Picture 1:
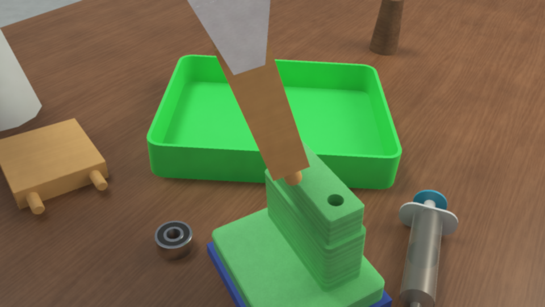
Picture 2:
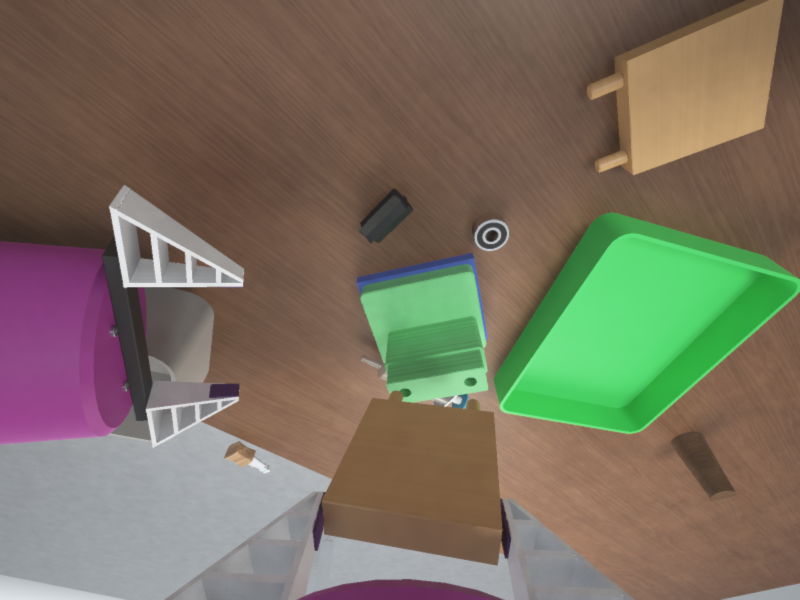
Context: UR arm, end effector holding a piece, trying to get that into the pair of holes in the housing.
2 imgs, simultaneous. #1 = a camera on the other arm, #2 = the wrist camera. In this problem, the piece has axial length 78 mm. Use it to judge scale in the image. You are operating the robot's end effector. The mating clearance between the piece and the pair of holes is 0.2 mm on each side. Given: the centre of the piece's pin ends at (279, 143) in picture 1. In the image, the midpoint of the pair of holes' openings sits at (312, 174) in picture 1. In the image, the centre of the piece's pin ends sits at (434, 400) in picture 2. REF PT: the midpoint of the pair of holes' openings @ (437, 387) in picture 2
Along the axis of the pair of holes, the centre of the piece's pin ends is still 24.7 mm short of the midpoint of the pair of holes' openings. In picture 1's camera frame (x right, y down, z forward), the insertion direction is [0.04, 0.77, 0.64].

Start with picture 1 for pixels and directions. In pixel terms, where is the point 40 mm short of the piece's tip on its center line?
(253, 77)

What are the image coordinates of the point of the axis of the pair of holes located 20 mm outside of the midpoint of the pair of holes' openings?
(312, 140)

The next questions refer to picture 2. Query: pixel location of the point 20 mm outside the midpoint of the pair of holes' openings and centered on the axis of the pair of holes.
(439, 414)

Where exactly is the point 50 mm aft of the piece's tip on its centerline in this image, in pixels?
(420, 469)

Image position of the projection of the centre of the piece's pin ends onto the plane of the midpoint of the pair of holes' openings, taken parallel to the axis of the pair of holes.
(432, 367)

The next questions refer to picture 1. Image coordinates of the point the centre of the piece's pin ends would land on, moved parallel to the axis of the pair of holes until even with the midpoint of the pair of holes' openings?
(281, 185)

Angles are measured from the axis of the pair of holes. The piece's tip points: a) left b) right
b

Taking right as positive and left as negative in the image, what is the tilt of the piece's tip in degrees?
11.6°

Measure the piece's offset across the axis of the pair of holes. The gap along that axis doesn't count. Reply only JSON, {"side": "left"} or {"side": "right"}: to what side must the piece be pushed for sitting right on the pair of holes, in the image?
{"side": "right"}

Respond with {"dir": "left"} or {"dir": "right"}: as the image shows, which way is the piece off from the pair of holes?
{"dir": "left"}

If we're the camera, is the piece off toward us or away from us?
toward us

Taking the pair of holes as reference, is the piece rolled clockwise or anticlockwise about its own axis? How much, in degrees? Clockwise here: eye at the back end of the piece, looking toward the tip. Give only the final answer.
Clockwise, 13.7°

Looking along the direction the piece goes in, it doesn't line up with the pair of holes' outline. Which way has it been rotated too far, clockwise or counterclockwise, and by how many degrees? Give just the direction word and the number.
clockwise 13.7

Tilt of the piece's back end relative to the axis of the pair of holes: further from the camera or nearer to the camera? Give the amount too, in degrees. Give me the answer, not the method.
Nearer, 13.1°

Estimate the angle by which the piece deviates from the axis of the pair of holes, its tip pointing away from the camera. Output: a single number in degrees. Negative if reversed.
+13.1
